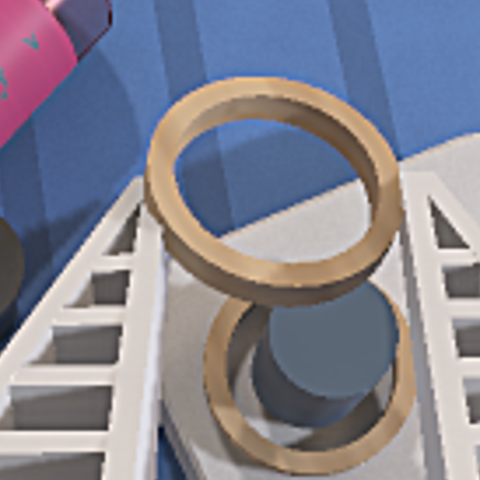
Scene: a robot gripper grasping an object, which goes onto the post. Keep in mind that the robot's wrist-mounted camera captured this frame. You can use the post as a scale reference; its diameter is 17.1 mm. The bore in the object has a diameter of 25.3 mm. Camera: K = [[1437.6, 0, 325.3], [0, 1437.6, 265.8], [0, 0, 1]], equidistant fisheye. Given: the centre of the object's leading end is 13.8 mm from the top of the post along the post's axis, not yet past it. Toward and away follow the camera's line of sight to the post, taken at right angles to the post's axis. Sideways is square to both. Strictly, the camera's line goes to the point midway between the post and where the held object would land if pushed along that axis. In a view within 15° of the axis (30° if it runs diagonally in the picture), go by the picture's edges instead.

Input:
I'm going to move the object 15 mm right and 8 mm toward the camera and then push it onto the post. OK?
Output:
No. Swing the object's back end 19.9 degrees toward the camera, pivoting on its leading end. Then make that move, and slide it straight on.
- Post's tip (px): (334, 332)
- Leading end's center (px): (270, 199)
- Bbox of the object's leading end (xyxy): [142, 101, 393, 308]
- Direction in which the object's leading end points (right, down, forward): [-0.23, 0.55, 0.80]
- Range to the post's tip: 18.7 cm
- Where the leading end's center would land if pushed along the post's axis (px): (259, 231)
